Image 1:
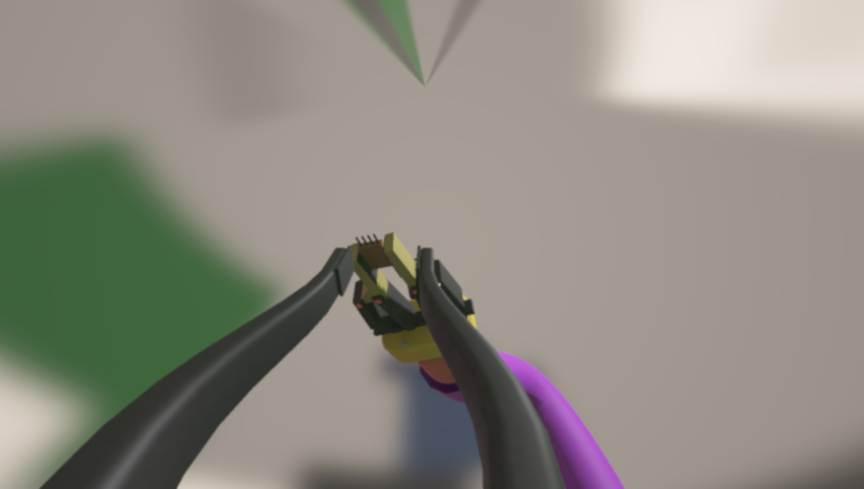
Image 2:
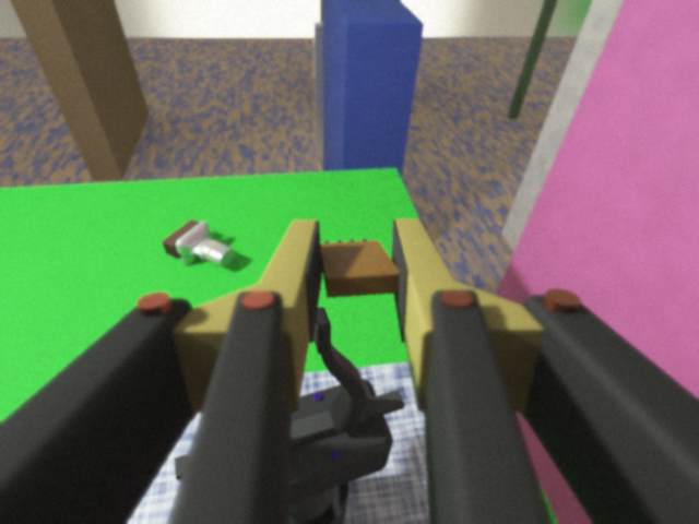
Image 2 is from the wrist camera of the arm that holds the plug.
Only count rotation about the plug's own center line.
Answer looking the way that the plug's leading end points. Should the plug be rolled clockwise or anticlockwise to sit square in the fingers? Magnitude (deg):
1 deg clockwise
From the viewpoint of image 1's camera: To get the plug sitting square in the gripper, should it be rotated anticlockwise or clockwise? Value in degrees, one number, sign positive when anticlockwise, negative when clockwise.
1
